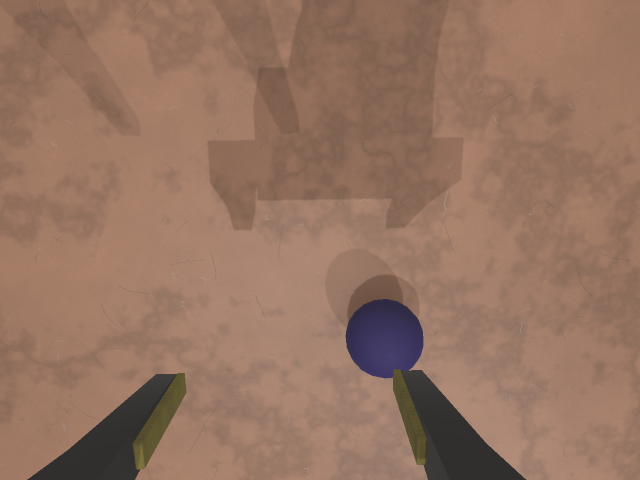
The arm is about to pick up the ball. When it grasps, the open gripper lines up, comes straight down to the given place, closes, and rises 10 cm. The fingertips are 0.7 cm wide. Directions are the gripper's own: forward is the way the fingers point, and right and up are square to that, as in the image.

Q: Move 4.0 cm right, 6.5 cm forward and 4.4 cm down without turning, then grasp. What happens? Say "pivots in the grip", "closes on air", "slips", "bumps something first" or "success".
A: closes on air
